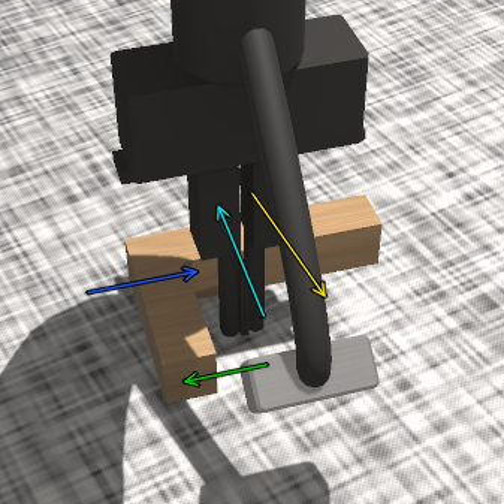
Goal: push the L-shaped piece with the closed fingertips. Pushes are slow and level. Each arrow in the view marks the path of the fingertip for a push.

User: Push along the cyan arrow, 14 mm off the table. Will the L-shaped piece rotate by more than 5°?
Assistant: Yes.
